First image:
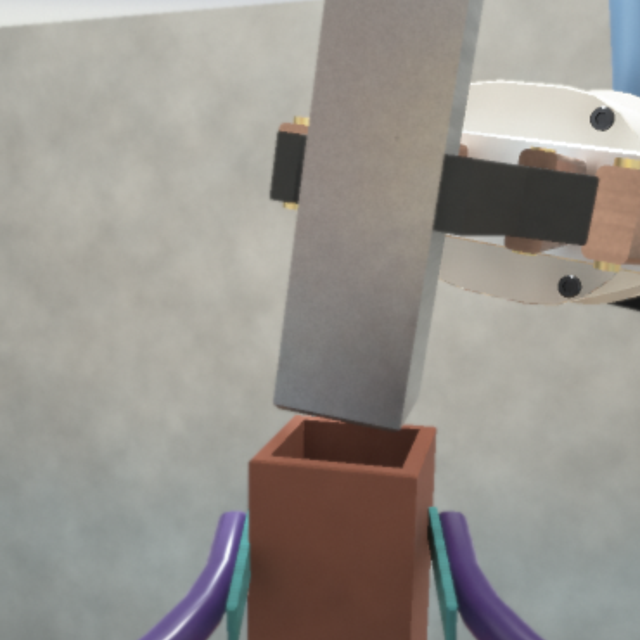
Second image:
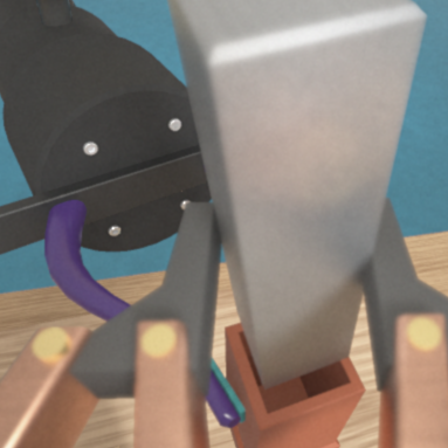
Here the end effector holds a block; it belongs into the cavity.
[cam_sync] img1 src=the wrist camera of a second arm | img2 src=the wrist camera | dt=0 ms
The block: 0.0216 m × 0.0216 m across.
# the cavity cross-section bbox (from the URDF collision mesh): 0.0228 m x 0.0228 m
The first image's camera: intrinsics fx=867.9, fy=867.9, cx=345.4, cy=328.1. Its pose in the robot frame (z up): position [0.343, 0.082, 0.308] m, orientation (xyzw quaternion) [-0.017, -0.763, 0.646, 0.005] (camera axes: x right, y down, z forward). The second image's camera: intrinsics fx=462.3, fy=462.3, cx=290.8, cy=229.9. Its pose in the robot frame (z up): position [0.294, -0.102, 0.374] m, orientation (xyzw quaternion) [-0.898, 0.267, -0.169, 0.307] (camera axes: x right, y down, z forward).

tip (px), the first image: [349, 405]
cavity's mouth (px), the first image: [349, 441]
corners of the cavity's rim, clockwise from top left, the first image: [304, 419], [419, 429], [402, 468], [269, 455]
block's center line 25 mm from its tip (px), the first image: [369, 265]
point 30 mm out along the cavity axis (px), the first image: [353, 276]
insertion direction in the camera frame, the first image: [-0.02, 0.98, 0.18]
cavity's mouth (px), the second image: [293, 356]
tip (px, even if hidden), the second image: [291, 335]
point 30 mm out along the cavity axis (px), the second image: [307, 296]
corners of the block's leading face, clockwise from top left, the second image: [241, 315], [312, 290], [343, 356], [267, 385]
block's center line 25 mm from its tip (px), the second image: [289, 283]
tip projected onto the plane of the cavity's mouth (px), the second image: [288, 348]
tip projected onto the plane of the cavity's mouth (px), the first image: [348, 446]

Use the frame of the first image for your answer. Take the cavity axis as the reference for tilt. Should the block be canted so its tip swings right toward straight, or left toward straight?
Right

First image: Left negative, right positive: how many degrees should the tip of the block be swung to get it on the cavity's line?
7°

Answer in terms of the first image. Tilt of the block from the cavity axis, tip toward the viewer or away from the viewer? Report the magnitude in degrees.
away, 1°

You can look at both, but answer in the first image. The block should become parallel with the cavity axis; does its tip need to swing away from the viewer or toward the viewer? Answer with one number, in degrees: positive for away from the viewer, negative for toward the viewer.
-1

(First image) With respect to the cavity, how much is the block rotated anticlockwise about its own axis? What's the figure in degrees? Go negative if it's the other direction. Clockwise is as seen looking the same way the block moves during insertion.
-1

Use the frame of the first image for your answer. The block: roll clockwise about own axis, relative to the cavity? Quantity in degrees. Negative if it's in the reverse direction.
+1

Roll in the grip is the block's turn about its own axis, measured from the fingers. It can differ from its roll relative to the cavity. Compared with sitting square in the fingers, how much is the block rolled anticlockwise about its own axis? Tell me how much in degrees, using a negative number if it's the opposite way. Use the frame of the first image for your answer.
+20

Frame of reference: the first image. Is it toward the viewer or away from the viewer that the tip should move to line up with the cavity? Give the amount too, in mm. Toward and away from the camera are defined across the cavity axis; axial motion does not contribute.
away, 2.7 mm

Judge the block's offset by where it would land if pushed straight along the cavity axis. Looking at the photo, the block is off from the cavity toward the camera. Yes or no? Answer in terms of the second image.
No
